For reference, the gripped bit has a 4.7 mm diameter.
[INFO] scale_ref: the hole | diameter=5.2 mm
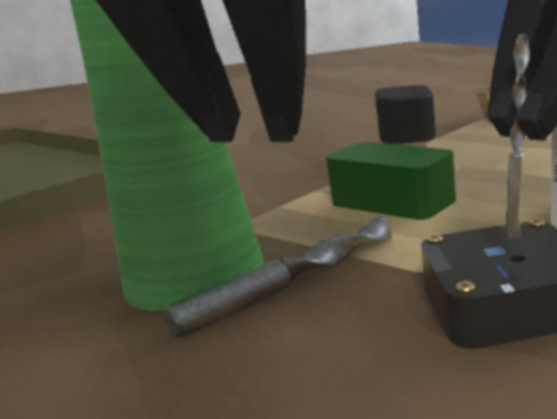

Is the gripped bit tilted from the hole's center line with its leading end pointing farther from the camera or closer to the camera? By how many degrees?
1° closer
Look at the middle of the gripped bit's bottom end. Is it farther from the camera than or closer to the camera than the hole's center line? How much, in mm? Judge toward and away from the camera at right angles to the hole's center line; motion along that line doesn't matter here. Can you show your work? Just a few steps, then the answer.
Leading end at (512, 238), hole at (517, 258)
Gap along the axis ≈ 7.0 mm
Pushed straight in, it lands at (512, 258)
Its miss has a component of 0.6 px farther from the camera
Scale that way ≈ 1.31 px/mm
Offset = 0.6 / 1.31 = 0.5 mm
So: 0.5 mm farther
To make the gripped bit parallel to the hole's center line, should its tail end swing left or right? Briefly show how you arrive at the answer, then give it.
Leading end at (512, 238)
50 mm back along its center line: (520, 79)
If it were straight, that would be at (509, 80)
The difference has a component of 11.2 px right
At about 3.47 px/mm, that's 11.2 / 3.47 = 3.2 mm
Its tail end leans asin(3.2 / 50) = 4° that way, so its leading end points left
So: Left
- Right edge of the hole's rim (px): (525, 258)
